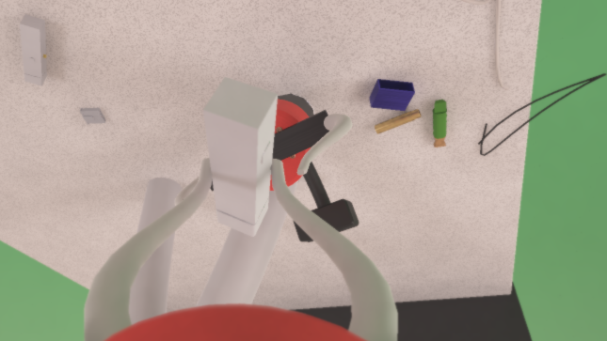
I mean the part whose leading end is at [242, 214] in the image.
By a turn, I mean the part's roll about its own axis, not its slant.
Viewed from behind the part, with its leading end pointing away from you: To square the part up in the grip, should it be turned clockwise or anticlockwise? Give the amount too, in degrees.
24.0 degrees anticlockwise
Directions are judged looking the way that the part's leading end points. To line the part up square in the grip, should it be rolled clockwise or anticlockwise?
anticlockwise
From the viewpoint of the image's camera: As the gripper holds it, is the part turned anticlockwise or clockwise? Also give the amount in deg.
24.0 degrees clockwise
